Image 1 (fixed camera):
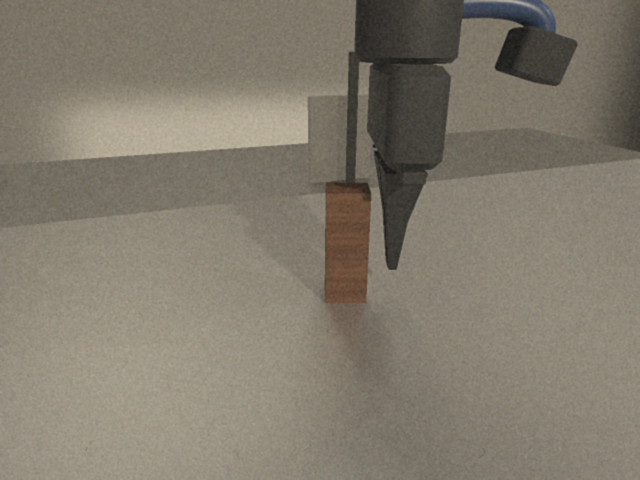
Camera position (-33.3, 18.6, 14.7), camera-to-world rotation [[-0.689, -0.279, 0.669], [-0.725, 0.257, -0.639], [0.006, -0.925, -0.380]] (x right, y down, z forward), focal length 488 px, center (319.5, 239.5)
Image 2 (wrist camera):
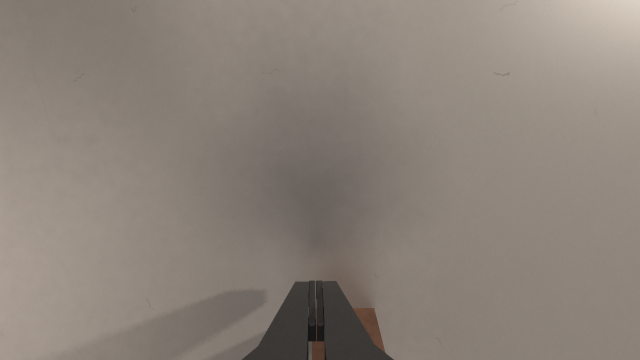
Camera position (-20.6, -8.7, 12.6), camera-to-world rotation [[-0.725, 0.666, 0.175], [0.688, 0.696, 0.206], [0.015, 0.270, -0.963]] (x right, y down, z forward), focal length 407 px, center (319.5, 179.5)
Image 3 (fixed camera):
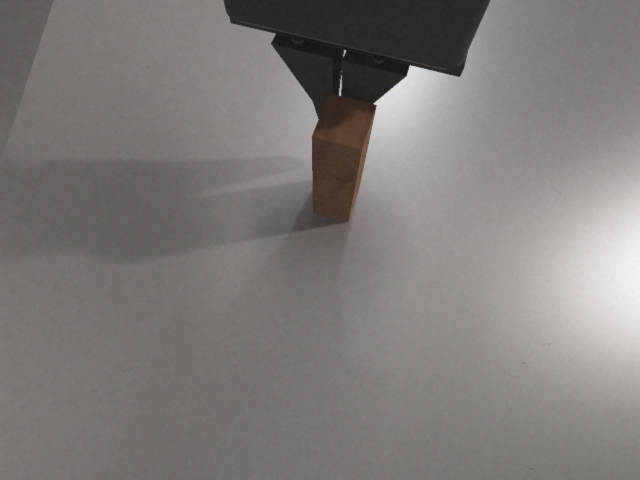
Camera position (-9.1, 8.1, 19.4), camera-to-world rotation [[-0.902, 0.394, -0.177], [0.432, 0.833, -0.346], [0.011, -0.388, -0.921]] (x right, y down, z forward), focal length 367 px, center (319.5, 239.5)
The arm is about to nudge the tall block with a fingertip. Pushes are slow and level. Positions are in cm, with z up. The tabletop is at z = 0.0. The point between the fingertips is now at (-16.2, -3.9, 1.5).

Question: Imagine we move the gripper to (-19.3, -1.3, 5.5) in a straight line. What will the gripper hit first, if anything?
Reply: Nothing
